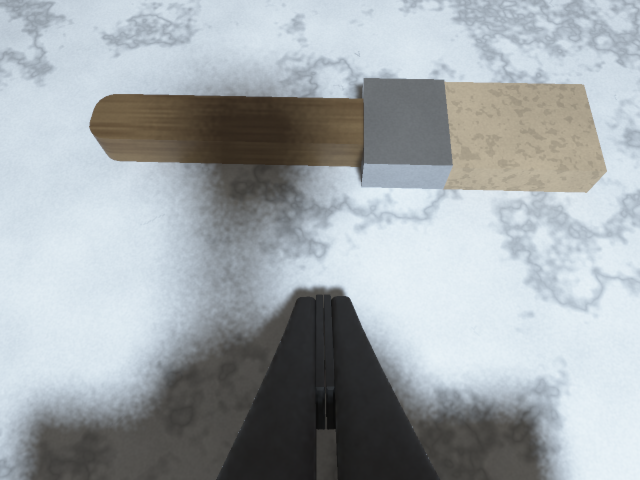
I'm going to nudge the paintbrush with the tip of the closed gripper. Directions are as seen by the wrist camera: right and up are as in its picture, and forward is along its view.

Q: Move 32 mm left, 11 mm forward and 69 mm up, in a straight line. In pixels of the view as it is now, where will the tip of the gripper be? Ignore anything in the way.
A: (215, 73)

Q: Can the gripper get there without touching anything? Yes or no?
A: Yes

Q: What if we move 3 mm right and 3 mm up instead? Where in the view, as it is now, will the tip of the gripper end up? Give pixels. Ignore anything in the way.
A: (334, 300)
